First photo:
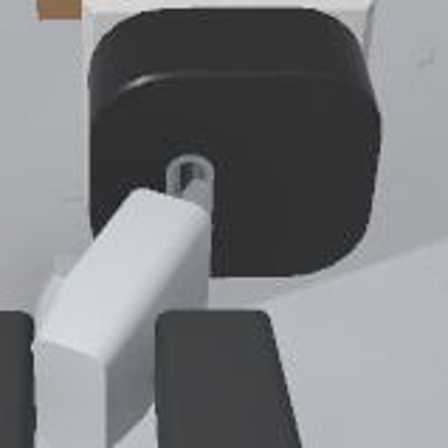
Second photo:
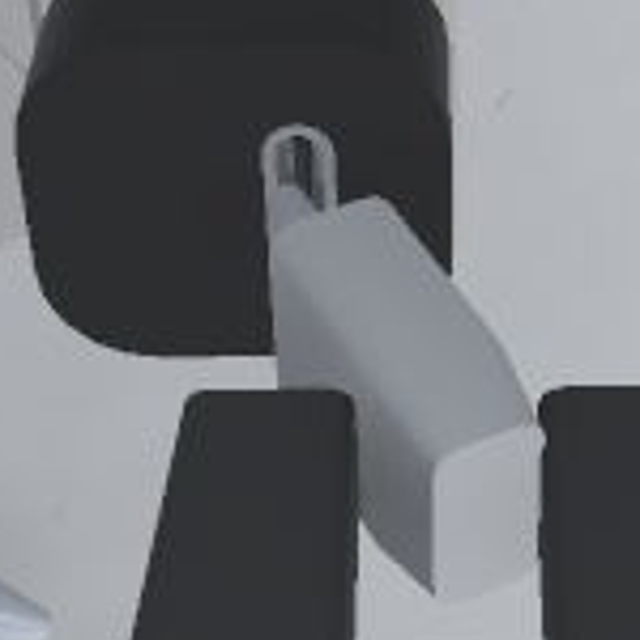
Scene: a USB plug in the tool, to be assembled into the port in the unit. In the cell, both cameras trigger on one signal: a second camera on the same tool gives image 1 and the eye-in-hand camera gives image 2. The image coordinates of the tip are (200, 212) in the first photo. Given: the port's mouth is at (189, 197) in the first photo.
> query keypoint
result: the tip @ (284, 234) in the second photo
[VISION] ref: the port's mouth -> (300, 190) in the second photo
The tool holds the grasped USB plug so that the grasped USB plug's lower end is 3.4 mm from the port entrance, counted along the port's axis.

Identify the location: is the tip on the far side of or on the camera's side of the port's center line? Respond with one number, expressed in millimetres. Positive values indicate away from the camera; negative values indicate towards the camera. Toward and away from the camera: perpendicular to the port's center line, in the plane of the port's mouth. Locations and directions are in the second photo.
+0.9

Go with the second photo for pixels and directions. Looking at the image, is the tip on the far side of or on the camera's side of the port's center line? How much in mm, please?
0.9 mm to the far side

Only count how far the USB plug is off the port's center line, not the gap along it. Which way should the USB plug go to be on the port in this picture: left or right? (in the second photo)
right

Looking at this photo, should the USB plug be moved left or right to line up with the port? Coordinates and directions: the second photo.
It should be moved right.

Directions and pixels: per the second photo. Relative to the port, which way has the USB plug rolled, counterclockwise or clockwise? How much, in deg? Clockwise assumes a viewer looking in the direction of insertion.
0 degrees

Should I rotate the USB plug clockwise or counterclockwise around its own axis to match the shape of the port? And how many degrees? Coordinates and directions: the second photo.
0 degrees

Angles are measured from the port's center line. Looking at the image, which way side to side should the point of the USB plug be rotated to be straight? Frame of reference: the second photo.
Right
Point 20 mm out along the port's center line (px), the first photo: (202, 342)
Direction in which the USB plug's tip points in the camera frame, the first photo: [0.45, -0.55, 0.70]
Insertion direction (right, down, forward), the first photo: [0.01, -0.62, 0.78]
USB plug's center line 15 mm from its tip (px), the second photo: (389, 378)
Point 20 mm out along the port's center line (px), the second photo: (283, 402)
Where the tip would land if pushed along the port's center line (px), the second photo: (287, 201)
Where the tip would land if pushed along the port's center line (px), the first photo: (198, 190)

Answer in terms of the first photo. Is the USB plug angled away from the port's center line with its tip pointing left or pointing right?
Right
